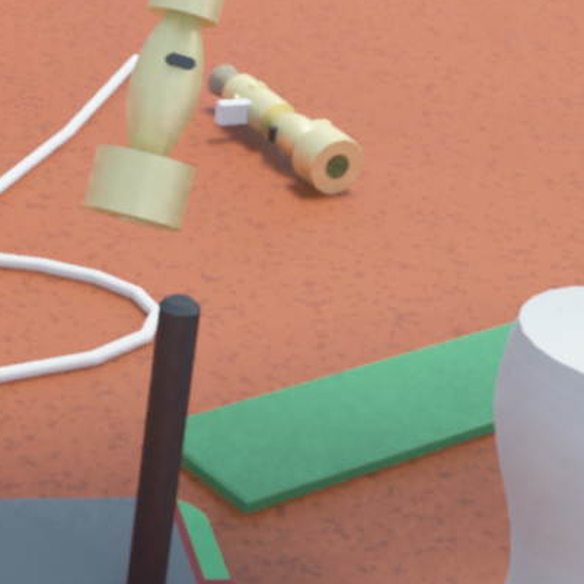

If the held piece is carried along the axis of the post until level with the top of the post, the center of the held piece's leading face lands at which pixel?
(125, 269)
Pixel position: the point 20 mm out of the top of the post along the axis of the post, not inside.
(195, 181)
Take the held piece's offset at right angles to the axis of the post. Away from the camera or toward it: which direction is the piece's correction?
Toward the camera.
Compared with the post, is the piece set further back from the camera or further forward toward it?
Further back
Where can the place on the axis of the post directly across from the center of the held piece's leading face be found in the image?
(186, 249)
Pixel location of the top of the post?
(180, 300)
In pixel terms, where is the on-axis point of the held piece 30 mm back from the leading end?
(177, 35)
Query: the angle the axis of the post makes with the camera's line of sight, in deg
64 degrees
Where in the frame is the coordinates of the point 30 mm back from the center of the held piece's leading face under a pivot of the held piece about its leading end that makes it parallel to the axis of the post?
(149, 38)
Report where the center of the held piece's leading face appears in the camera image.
(130, 219)
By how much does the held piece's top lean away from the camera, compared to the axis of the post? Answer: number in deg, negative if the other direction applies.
+27
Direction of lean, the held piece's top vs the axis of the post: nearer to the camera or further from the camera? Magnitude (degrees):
Further, 27 degrees
